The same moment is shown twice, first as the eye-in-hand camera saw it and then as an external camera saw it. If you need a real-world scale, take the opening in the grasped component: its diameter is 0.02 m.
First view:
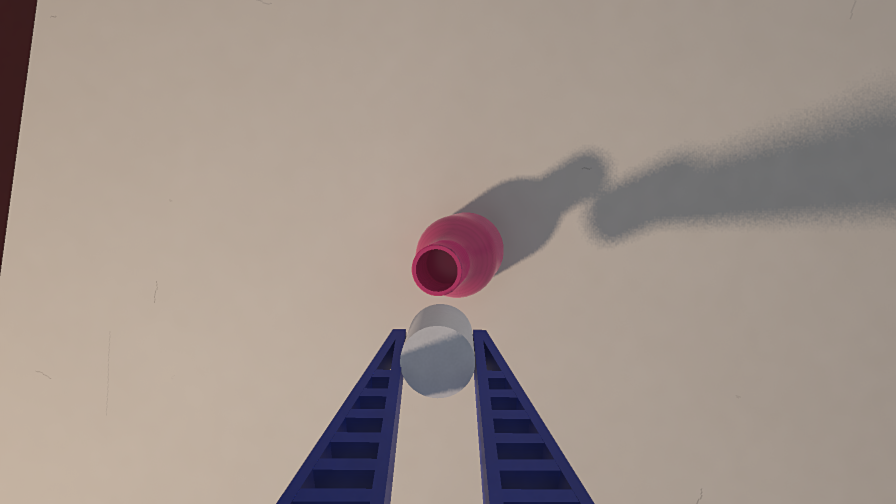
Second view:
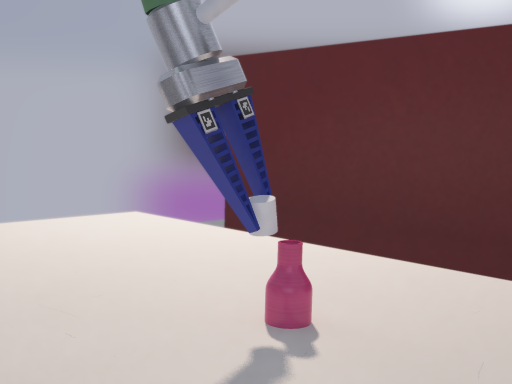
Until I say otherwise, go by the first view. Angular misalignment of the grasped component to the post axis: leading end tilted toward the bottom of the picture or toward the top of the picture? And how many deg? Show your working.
Leading end at (440, 334)
20 mm back along its center line: (438, 354)
If it were straight, that would be at (426, 353)
The difference has a component of 0.8 px toward the bottom of the picture
At about 3.04 px/mm, that's 0.8 / 3.04 = 0.3 mm
Its back end leans asin(0.3 / 20) = 1° that way, so its leading end points toward the top of the picture
=> 1 degree up
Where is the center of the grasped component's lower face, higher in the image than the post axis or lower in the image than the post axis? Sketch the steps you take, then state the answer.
Leading end at (440, 334), post at (436, 270)
Gap along the axis ≈ 6.2 mm
Pushed straight on, it lands at (444, 329)
Its miss has a component of 58.8 px toward the bottom of the picture
Scale that way ≈ 2.65 px/mm
Offset = 58.8 / 2.65 = 22.2 mm
=> Lower
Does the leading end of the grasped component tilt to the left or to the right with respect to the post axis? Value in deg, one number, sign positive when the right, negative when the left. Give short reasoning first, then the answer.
Leading end at (440, 334)
20 mm back along its center line: (438, 354)
If it were straight, that would be at (426, 353)
The difference has a component of 11.9 px to the right
At about 3.06 px/mm, that's 11.9 / 3.06 = 3.9 mm
Its back end leans asin(3.9 / 20) = 11° that way, so its leading end points to the left
=> -11
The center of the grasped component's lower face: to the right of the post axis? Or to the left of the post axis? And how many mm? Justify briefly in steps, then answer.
Leading end at (440, 334), post at (436, 270)
Gap along the axis ≈ 6.2 mm
Pushed straight on, it lands at (444, 329)
Its miss has a component of 7.9 px to the right
Scale that way ≈ 2.64 px/mm
Offset = 7.9 / 2.64 = 3.0 mm
=> 3.0 mm right
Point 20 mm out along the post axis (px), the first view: (422, 280)
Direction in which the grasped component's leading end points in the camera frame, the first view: [0.01, -0.12, 0.99]
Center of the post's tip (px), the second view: (290, 242)
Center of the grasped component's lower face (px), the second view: (263, 231)
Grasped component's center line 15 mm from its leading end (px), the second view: (261, 213)
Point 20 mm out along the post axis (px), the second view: (291, 216)
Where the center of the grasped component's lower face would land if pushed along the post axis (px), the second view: (263, 239)
